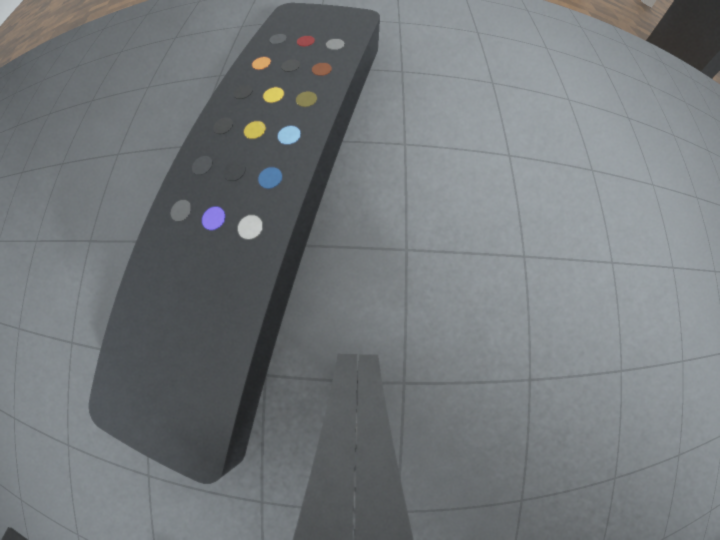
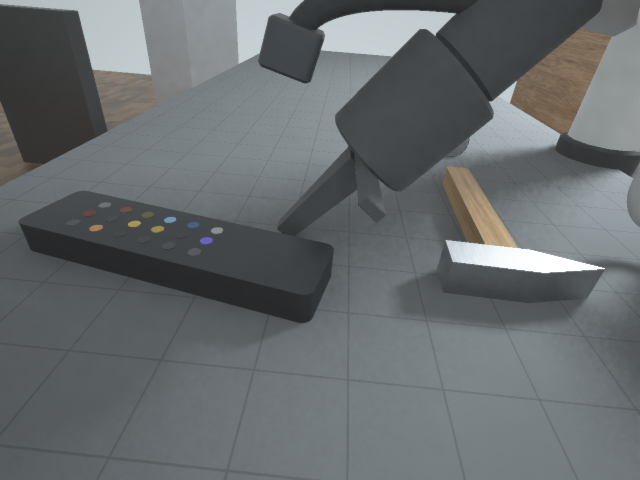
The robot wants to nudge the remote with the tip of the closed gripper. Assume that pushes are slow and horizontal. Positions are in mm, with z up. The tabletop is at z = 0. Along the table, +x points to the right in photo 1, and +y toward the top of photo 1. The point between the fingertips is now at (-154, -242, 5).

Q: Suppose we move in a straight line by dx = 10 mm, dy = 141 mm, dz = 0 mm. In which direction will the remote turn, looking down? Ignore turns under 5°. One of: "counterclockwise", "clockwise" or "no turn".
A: no turn

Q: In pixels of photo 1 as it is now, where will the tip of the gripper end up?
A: (380, 35)
